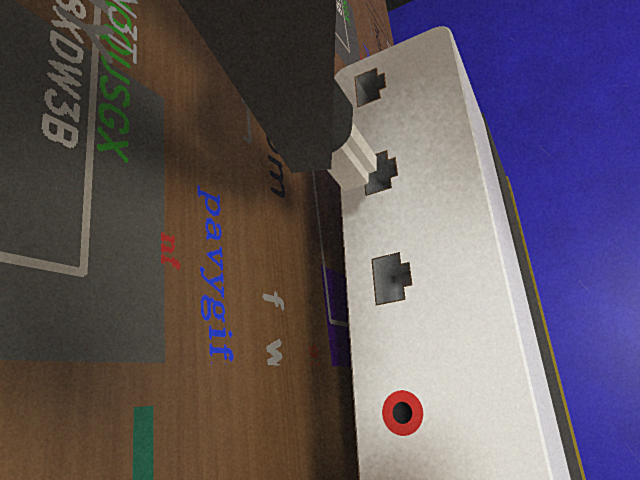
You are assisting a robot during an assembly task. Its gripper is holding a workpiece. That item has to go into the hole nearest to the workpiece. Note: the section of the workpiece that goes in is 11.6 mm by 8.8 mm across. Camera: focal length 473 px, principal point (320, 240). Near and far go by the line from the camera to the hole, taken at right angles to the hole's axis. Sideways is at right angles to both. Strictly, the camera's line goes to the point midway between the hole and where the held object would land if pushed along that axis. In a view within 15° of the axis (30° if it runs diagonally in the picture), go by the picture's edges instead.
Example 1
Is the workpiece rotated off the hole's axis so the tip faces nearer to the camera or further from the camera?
nearer
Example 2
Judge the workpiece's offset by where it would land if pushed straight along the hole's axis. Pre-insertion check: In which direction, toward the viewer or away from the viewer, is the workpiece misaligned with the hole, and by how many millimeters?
Toward the viewer, 5.8 mm
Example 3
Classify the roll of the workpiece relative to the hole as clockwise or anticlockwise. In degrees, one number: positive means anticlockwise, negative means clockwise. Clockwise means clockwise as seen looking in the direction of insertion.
-0.7
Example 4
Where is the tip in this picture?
(357, 171)
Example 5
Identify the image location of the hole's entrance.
(376, 172)
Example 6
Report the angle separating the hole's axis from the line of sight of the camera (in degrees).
38.3°
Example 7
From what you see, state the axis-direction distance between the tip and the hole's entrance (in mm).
12.9 mm
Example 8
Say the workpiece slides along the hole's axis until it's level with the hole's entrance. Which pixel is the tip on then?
(376, 193)
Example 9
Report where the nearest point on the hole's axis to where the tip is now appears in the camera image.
(357, 149)
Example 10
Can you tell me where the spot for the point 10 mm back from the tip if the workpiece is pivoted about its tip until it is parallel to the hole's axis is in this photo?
(340, 151)
